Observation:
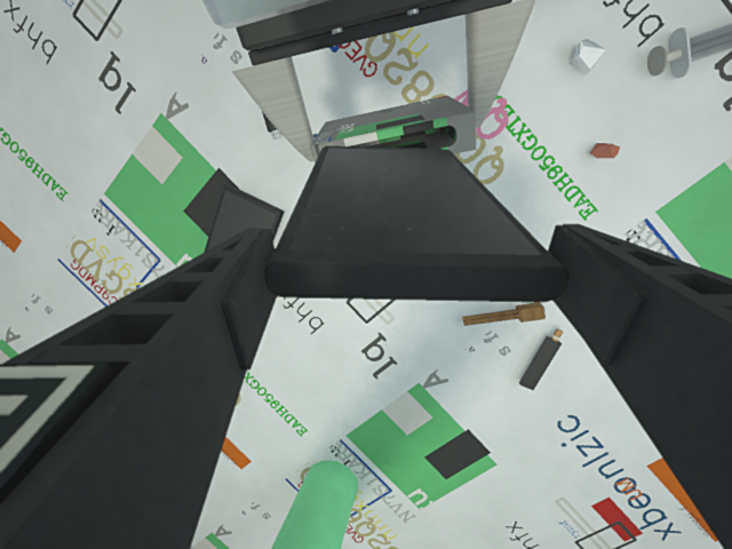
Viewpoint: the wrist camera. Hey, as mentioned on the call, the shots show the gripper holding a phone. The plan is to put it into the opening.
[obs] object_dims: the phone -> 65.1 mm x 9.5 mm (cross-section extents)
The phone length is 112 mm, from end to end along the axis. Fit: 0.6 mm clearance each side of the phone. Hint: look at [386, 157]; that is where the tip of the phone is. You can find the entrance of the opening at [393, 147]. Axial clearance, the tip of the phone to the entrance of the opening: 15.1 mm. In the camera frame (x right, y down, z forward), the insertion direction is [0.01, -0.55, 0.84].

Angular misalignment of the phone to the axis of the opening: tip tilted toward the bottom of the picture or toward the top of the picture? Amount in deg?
1° down

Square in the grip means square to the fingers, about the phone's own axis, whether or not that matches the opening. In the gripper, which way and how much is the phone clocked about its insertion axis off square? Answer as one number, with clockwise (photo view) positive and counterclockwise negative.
2°

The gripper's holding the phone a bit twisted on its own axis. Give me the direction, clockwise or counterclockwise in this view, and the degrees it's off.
Clockwise, 2°

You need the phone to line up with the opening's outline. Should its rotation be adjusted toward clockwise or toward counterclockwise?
It should be adjusted toward counterclockwise.

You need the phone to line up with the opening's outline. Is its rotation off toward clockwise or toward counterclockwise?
It's off toward clockwise.

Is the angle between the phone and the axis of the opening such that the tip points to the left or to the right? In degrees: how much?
1° left

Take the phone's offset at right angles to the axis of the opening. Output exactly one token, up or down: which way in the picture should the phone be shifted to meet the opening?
up

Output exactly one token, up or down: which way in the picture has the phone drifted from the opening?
down

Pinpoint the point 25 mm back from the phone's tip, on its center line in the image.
[390, 171]

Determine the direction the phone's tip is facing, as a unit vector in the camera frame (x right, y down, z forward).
[-0.01, -0.53, 0.85]

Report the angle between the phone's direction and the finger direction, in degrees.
0

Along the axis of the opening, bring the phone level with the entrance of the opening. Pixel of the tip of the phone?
[385, 149]

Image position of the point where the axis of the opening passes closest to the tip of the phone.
[395, 154]

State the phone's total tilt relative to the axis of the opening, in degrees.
1
